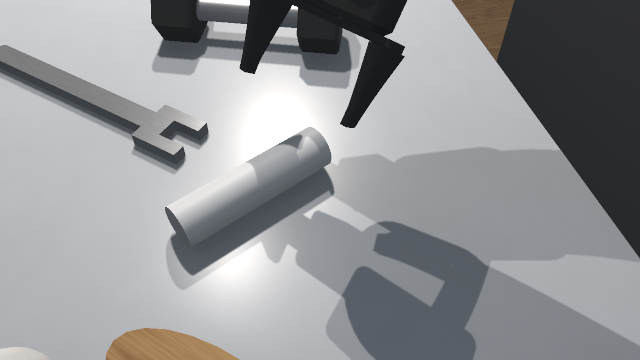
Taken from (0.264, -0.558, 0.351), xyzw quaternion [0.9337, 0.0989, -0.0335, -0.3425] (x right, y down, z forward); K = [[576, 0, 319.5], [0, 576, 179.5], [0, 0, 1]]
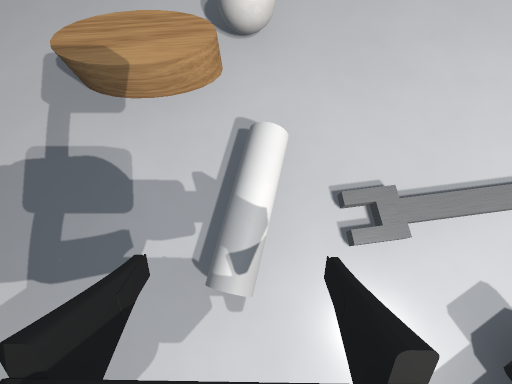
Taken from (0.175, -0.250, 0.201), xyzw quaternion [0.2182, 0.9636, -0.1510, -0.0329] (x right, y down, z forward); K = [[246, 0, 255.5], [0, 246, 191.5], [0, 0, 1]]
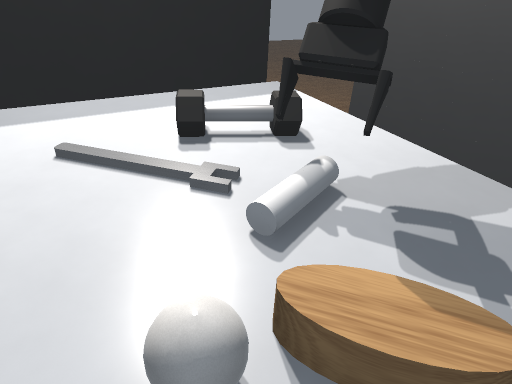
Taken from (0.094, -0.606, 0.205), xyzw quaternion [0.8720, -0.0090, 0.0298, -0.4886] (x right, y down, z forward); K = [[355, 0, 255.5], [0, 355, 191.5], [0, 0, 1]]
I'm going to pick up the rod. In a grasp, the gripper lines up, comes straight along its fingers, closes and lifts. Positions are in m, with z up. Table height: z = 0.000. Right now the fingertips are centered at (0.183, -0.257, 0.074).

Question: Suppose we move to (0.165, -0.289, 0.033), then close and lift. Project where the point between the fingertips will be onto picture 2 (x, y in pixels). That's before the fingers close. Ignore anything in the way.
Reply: (245, 211)

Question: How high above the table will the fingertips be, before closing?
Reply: 0.033 m

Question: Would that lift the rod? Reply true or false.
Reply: false
